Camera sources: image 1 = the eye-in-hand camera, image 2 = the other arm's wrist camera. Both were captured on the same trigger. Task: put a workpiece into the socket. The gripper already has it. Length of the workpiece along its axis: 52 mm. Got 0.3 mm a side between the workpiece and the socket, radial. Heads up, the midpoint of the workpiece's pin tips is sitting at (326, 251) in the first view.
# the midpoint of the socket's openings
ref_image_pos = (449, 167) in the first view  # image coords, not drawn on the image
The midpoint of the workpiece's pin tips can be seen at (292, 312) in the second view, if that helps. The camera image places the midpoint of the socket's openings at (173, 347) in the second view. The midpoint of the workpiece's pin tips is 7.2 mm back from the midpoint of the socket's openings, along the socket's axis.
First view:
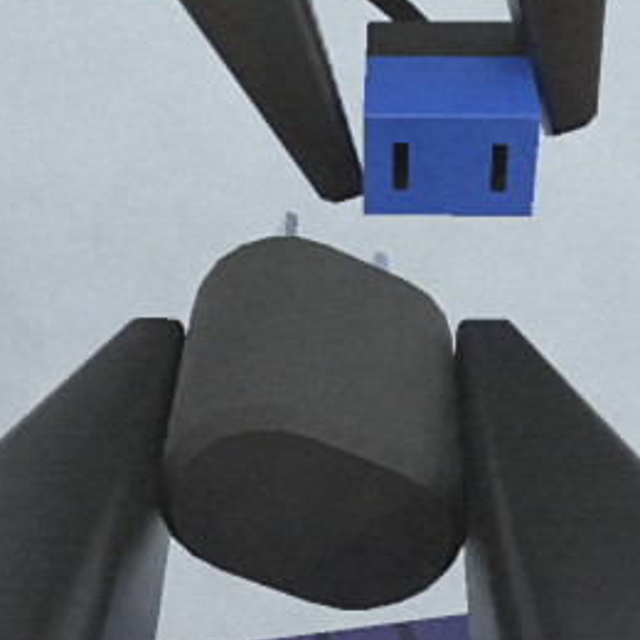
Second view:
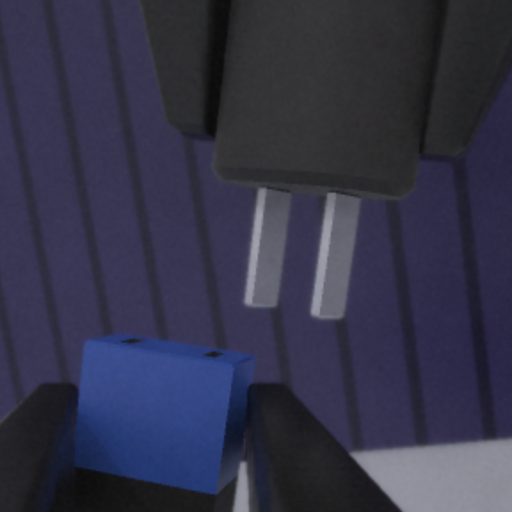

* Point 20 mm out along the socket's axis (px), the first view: (455, 246)
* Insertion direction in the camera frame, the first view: [0.03, -0.60, 0.80]
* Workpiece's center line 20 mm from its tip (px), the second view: (311, 175)
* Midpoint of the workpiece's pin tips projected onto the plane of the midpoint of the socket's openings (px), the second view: (285, 359)
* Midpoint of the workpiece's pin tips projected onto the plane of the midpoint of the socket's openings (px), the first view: (329, 223)
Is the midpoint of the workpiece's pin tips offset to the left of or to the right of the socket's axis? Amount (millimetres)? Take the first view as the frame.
15.8 mm left
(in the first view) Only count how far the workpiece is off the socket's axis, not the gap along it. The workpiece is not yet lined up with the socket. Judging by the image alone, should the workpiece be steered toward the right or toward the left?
Toward the right
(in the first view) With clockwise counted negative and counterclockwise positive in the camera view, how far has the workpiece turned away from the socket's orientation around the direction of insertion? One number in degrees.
-27.2°
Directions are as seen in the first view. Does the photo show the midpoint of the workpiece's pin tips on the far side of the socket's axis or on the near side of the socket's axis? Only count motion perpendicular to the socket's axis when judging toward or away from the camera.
Far side
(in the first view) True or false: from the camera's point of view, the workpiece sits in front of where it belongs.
False
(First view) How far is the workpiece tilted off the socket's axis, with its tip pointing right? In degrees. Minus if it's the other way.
-1.0
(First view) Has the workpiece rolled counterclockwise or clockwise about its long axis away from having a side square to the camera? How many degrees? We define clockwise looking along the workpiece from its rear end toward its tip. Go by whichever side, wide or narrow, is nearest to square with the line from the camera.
23.8° clockwise
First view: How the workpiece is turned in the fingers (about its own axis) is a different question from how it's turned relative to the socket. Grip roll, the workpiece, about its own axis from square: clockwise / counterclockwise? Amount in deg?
27.2° clockwise
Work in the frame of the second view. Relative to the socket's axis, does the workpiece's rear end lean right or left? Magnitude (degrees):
0.9° left
